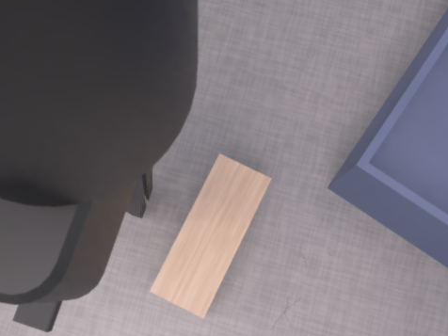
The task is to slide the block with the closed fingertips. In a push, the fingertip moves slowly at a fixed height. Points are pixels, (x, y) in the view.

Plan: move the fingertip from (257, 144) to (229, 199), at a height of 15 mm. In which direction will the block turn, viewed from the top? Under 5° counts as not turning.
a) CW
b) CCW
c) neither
c
